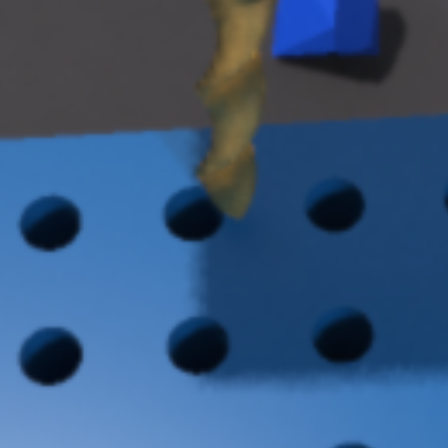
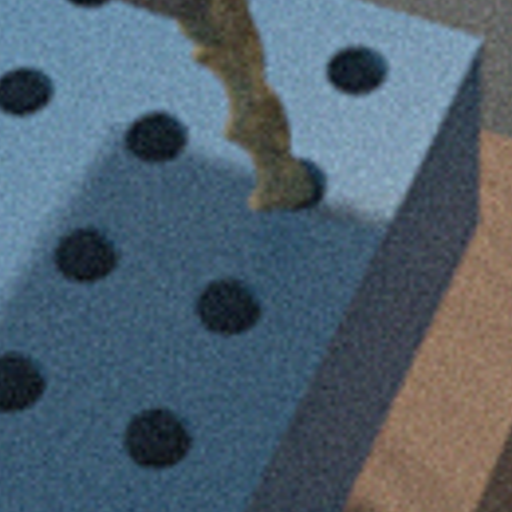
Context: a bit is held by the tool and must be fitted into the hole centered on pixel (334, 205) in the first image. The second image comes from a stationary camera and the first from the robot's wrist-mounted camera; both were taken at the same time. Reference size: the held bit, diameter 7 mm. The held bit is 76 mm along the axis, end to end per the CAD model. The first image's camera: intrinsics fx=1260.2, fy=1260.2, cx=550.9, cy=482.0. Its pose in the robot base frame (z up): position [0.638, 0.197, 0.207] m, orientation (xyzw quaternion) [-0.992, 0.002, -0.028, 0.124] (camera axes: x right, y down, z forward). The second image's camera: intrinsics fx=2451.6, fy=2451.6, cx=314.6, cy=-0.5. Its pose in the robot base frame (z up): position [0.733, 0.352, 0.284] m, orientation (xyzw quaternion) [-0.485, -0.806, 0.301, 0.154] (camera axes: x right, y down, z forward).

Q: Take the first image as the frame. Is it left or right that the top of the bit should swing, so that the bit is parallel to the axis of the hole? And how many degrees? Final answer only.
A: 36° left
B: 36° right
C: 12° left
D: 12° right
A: C

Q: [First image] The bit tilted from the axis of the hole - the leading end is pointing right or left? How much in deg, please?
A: 12° left
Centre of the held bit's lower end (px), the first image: (224, 195)
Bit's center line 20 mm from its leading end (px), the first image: (229, 105)
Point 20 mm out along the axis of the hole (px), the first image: (314, 119)
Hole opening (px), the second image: (229, 306)
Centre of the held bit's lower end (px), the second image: (280, 196)
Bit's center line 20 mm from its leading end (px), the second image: (251, 117)
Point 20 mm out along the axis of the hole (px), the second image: (215, 197)
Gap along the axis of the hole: 4 mm
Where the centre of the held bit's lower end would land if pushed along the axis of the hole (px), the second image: (282, 215)
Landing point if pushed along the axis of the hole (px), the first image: (229, 208)

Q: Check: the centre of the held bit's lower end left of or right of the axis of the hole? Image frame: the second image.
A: Right

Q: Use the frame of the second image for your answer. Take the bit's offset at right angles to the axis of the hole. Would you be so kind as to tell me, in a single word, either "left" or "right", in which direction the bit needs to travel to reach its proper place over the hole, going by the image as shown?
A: left
